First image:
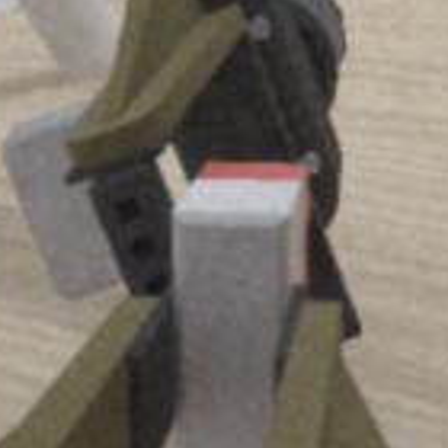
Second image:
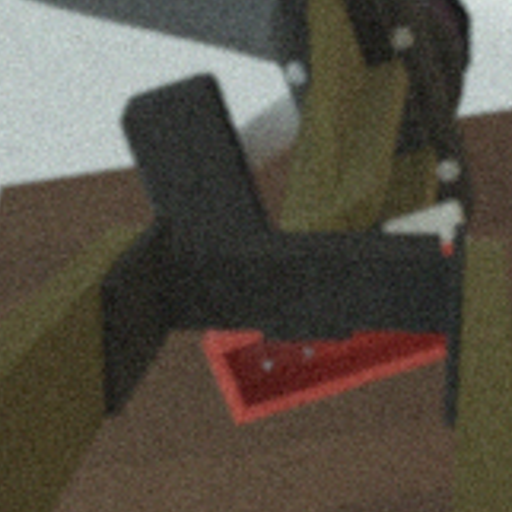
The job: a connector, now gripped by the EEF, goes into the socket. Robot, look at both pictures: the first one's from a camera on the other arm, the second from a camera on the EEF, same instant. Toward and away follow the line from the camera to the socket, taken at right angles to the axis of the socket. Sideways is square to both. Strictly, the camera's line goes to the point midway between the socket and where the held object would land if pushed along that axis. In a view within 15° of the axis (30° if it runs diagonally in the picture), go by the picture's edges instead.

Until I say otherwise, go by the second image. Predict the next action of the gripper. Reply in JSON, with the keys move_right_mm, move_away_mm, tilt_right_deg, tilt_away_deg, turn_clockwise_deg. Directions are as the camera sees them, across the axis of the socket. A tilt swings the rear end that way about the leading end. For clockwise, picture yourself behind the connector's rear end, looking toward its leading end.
{"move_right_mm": 6.3, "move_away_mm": 13.3, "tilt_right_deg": 1, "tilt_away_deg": 11, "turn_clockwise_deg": -20}
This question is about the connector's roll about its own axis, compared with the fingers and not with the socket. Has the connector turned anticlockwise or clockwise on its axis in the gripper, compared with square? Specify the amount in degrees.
0°
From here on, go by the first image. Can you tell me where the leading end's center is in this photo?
(158, 287)
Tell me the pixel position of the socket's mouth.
(257, 295)
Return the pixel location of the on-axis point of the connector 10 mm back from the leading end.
(162, 268)
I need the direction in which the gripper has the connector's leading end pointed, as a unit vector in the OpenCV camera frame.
[0.16, 0.11, -0.98]
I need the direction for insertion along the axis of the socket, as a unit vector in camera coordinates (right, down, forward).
[-0.01, 0.19, -0.98]
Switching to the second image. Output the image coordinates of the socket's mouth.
(348, 343)
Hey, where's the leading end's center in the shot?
(315, 262)
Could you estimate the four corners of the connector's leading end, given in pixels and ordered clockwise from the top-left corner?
(189, 228), (440, 232), (438, 295), (187, 292)
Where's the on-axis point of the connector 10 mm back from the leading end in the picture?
(308, 280)
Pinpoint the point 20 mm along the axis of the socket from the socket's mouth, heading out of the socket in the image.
(338, 423)
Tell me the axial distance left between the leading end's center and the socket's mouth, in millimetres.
4
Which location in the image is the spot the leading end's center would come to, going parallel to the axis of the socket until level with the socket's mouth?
(318, 248)
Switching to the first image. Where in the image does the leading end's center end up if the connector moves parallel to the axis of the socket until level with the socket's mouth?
(151, 298)
